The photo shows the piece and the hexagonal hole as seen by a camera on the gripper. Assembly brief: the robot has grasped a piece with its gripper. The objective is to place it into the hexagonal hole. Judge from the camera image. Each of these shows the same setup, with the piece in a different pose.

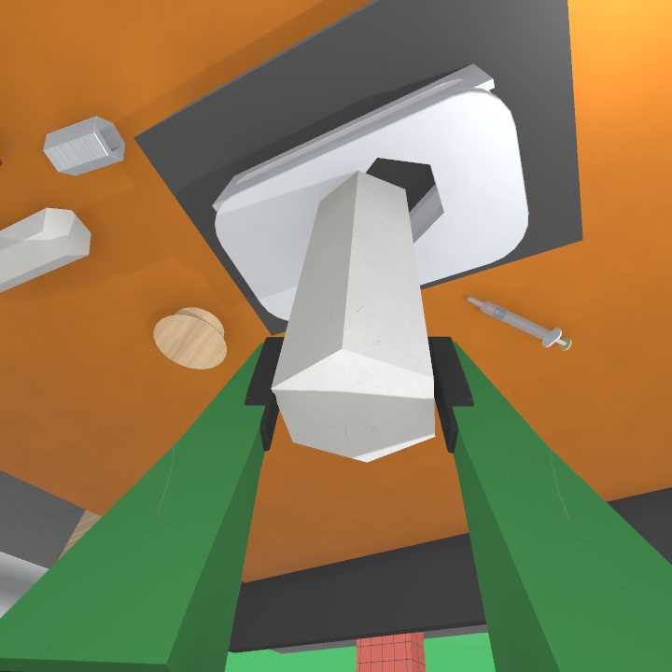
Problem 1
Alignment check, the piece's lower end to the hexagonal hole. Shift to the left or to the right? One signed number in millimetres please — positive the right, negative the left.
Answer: 12.6
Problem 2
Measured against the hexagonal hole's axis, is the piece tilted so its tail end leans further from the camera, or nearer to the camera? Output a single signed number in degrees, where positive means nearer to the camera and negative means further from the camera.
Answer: 0
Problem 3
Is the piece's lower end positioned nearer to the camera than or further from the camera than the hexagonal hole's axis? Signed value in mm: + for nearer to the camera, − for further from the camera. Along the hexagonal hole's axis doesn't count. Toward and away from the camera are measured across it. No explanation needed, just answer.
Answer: -4.9
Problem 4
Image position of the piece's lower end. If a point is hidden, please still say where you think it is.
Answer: (364, 218)

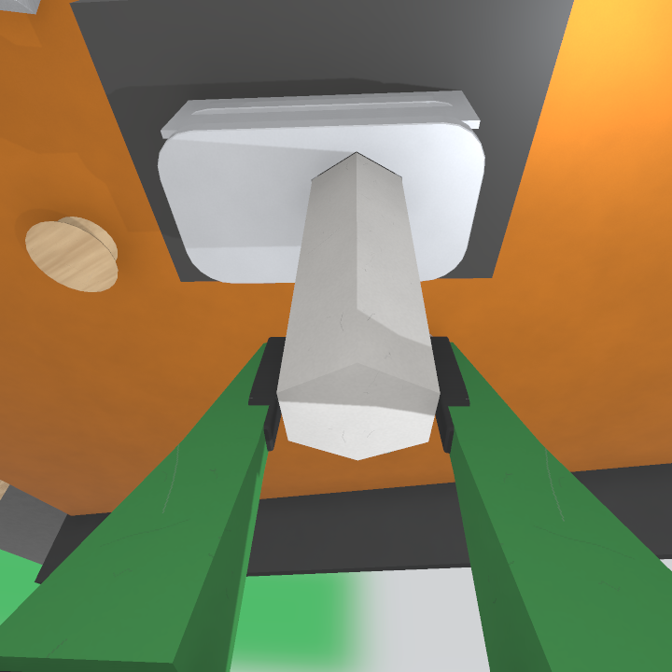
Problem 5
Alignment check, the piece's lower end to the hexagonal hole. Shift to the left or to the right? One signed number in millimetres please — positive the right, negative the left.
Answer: 0.0
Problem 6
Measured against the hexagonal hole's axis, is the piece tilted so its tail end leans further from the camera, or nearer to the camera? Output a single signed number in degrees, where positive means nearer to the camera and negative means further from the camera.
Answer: 0
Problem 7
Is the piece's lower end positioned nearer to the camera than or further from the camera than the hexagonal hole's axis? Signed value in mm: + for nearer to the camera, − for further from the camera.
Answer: 0.0
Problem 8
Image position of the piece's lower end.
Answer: (356, 202)

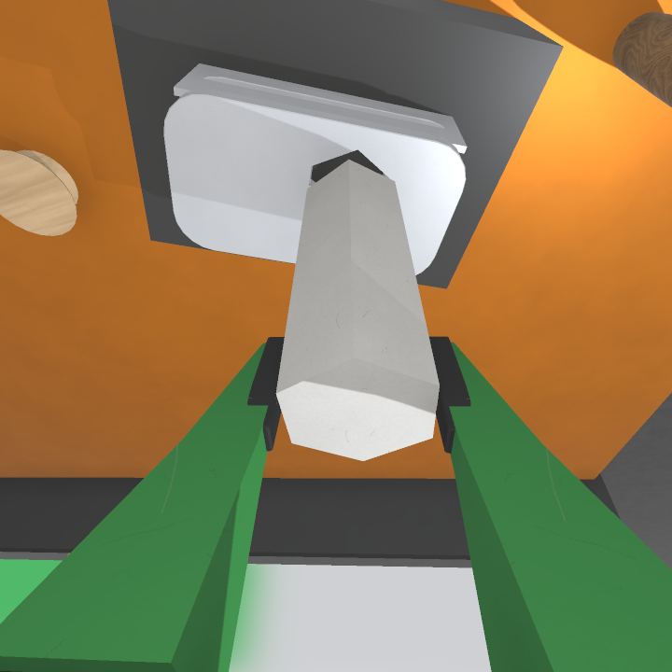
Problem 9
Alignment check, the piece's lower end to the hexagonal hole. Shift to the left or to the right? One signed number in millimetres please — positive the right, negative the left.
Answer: -2.0
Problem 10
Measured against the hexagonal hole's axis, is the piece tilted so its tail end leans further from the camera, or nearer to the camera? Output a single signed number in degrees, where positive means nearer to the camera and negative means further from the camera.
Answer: 2
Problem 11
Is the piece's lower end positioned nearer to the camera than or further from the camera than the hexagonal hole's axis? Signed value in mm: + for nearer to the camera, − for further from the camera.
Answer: 2.3
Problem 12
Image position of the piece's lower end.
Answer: (352, 208)

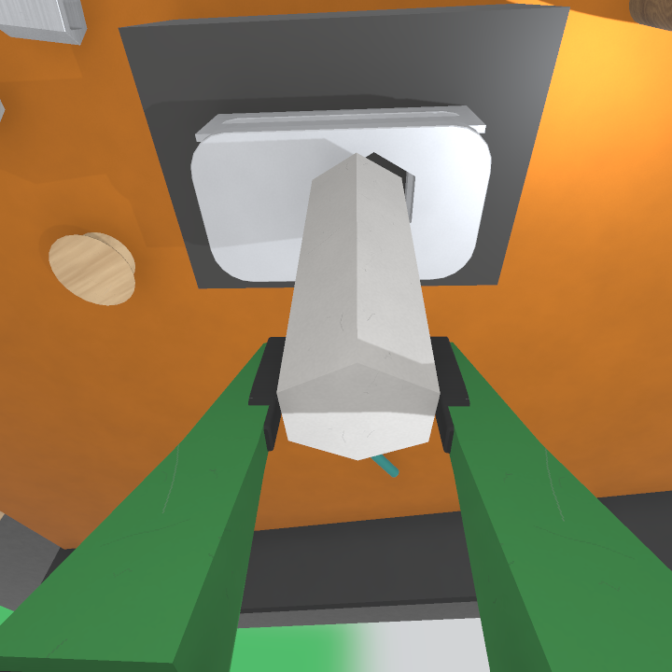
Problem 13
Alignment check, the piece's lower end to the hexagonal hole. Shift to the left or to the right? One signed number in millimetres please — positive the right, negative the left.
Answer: 7.0
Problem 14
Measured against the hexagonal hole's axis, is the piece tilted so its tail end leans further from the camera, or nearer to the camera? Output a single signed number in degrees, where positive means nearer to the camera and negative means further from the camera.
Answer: -5
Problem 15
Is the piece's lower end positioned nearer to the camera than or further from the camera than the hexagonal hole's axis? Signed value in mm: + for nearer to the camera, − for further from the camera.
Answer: 5.4
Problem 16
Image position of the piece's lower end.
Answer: (356, 202)

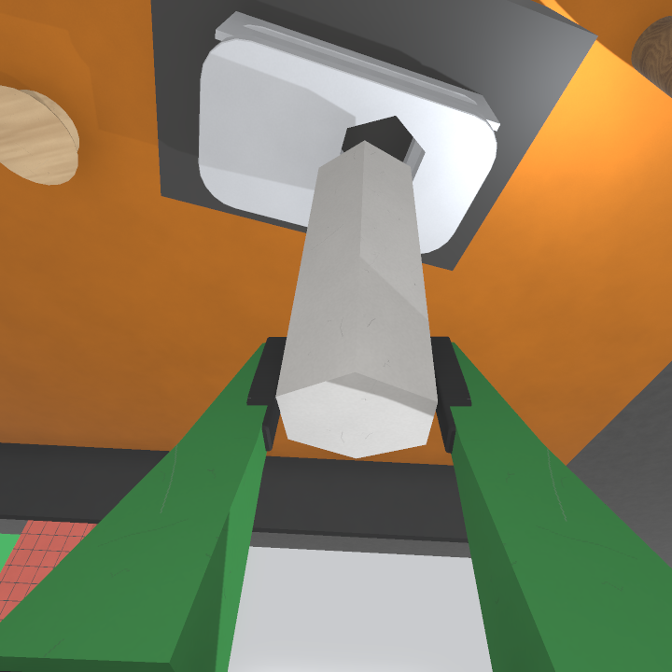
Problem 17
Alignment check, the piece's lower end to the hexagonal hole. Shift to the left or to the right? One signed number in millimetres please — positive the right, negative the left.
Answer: 6.8
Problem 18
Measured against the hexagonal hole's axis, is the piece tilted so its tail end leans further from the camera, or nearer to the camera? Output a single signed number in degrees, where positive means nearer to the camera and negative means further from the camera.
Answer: -2
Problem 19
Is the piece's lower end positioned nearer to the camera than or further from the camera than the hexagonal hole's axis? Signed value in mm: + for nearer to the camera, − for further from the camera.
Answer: 1.3
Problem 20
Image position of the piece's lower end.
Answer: (364, 191)

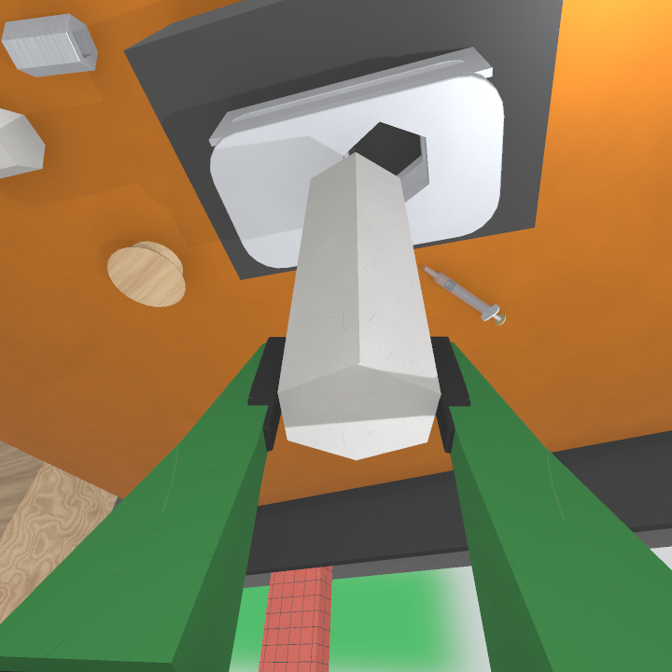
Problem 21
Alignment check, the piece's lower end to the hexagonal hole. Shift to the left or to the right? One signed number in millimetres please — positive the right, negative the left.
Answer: 14.6
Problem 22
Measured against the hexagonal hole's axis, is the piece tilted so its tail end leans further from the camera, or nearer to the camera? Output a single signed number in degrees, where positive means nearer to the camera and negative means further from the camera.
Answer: 0
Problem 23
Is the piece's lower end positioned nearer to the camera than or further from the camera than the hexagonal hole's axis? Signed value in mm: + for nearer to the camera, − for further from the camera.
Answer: -1.5
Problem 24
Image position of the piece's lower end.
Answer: (354, 202)

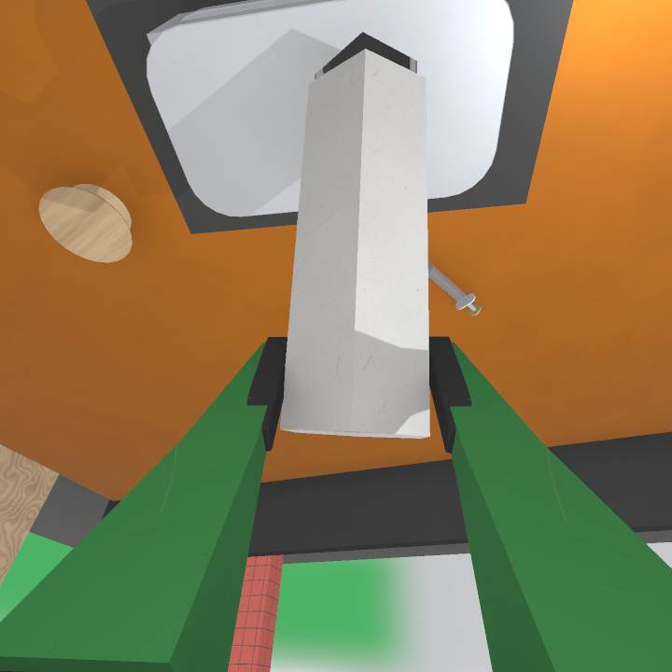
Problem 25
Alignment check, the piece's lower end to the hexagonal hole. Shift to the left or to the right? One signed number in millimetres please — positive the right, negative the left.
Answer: 0.0
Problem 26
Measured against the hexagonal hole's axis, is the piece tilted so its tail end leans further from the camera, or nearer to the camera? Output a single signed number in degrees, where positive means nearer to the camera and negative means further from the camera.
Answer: -27
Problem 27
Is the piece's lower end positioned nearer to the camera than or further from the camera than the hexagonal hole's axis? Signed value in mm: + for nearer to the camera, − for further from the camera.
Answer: 4.0
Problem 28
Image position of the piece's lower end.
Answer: (367, 107)

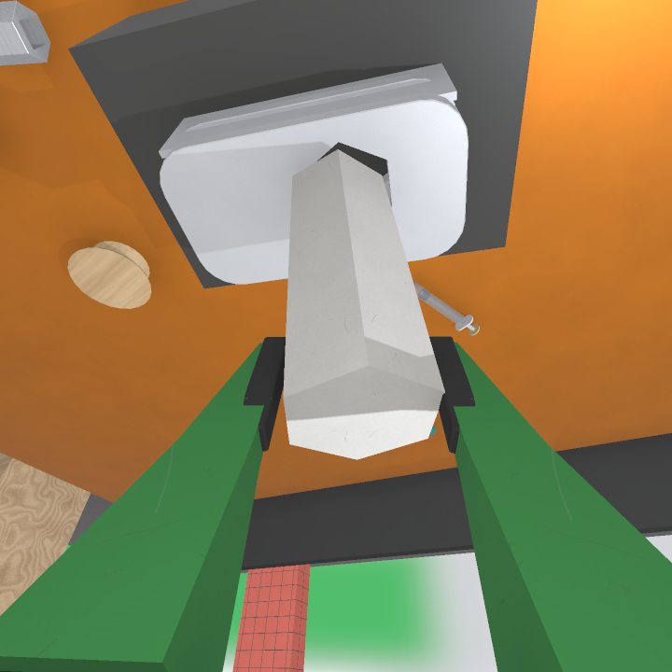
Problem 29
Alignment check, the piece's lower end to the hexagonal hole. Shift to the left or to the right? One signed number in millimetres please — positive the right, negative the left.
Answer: 4.4
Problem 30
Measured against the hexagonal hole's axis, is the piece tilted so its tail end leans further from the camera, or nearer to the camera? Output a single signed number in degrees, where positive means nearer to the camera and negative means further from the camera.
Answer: 1
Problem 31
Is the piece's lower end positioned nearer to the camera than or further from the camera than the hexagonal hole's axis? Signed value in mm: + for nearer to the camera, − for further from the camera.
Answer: 0.6
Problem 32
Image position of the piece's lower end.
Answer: (336, 199)
